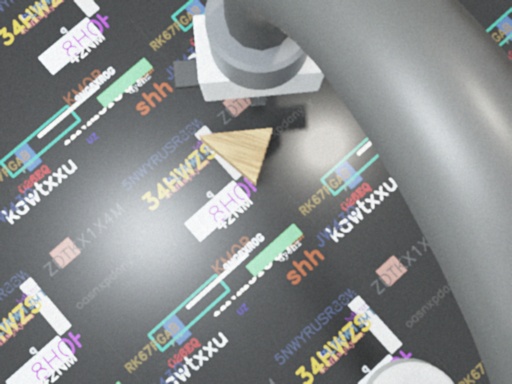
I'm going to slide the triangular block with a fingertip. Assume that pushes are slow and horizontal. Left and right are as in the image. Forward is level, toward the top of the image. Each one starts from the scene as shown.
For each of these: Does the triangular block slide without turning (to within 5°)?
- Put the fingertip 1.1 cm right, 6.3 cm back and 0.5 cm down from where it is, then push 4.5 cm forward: No
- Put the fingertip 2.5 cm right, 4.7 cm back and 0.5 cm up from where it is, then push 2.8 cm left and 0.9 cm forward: No
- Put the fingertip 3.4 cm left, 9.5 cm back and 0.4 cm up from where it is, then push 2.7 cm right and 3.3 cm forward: No
